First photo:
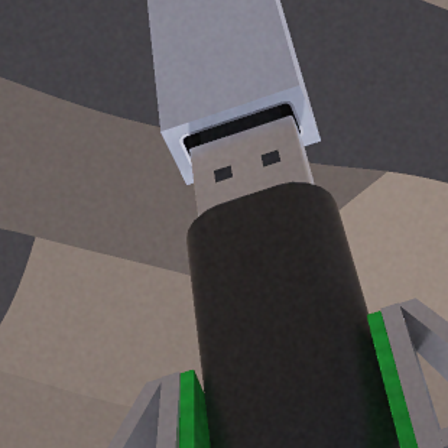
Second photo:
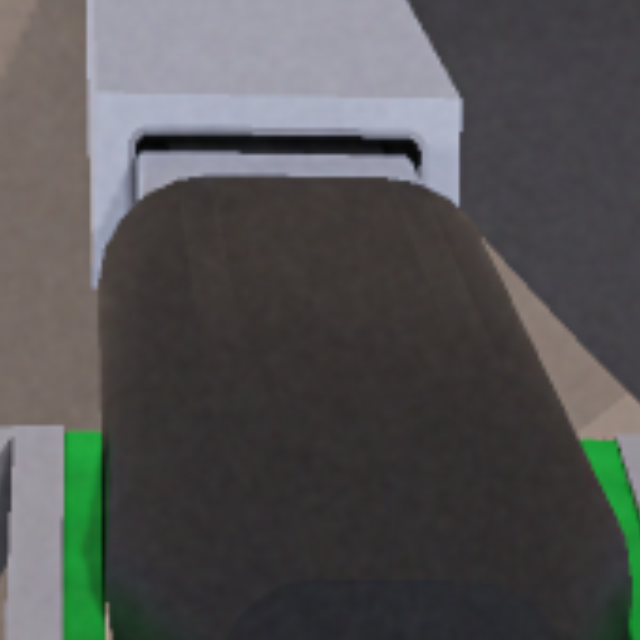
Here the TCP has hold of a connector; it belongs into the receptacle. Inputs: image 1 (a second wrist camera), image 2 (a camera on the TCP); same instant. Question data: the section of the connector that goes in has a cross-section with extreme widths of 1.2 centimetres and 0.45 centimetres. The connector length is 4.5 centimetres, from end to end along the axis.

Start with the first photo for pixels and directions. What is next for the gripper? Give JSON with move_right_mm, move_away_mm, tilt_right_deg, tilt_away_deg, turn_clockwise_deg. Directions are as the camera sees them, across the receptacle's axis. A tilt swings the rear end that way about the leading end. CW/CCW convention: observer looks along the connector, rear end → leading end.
{"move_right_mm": -0.3, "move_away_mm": 0.1, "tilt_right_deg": 0, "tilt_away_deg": 0, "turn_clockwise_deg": 0}
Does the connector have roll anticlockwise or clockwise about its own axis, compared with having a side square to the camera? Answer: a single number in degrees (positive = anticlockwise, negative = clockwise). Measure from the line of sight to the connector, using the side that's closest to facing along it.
9
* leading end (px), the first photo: (246, 145)
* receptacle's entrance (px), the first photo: (241, 136)
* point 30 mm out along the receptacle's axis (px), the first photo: (286, 361)
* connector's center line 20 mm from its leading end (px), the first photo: (274, 285)
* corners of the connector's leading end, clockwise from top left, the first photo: (188, 147), (291, 113), (303, 142), (201, 175)
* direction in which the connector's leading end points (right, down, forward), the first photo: [-0.10, -0.52, 0.85]
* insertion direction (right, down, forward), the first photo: [-0.10, -0.52, 0.85]
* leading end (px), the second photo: (273, 203)
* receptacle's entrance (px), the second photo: (276, 193)
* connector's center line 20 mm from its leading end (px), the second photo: (312, 362)
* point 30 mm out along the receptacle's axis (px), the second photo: (342, 447)
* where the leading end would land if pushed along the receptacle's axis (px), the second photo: (270, 193)
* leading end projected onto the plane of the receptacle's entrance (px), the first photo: (244, 135)
